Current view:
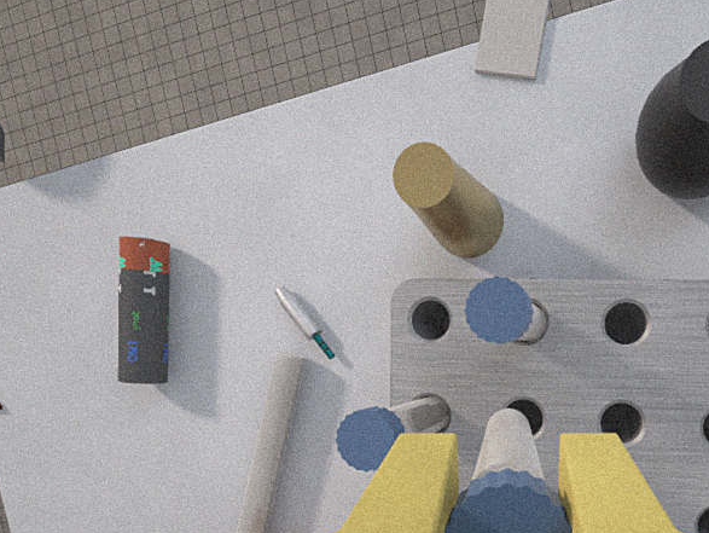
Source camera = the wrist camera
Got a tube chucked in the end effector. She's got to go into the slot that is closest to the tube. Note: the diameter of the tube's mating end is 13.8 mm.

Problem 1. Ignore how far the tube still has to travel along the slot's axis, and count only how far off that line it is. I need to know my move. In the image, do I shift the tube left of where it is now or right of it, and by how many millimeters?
Right of it, 1 mm
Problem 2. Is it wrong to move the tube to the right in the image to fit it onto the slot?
No
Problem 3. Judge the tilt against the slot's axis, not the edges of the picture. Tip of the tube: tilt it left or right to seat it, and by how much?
Right by 9°
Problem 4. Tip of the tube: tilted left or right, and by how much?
Left by 9°
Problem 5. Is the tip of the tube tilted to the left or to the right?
The tip is tilted to the left.
